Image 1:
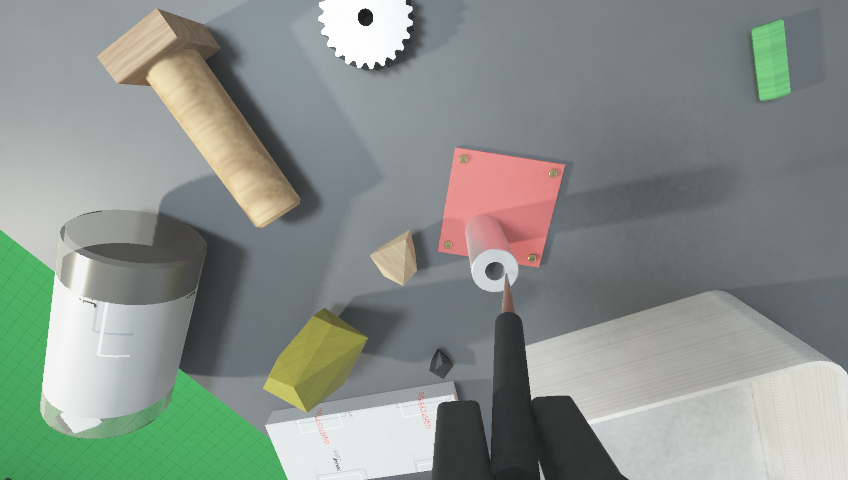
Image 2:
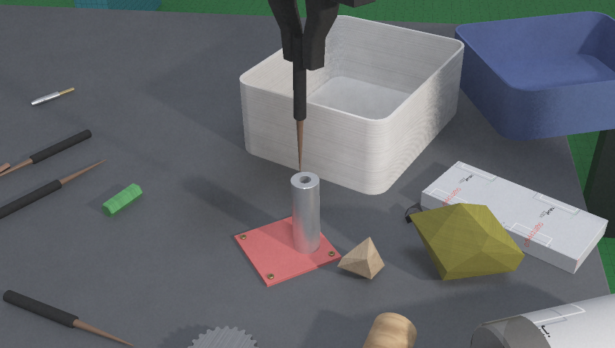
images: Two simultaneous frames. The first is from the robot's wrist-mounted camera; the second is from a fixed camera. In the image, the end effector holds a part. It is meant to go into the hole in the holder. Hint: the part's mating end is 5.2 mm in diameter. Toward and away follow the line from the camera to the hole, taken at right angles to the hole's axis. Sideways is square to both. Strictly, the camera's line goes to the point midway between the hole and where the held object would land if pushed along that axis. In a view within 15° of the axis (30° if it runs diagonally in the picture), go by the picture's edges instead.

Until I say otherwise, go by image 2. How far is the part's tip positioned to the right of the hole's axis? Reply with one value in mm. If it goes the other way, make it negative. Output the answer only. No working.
-3.2
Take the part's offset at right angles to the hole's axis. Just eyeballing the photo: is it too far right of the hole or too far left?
It's too far left.
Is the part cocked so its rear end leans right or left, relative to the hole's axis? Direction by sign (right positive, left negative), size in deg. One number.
+1
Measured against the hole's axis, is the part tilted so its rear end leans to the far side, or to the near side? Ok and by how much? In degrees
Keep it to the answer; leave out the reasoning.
8 degrees to the near side
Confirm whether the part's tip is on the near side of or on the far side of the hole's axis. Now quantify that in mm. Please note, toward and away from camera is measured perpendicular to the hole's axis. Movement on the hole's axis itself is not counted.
2.8 mm to the far side
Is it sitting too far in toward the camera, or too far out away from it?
Too far out away from it
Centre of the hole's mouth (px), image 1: (495,271)
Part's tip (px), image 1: (506,274)
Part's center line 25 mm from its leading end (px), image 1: (507,296)
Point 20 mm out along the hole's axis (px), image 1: (501,290)
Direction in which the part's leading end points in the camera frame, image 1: [0.18, -0.24, 0.95]
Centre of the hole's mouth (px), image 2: (304,179)
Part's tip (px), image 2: (300,170)
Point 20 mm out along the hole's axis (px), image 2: (304,156)
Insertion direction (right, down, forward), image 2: [0.02, 0.82, 0.58]
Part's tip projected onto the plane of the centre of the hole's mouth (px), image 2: (300,177)
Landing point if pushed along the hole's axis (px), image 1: (504,269)
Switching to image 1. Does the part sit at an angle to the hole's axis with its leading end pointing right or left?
Right
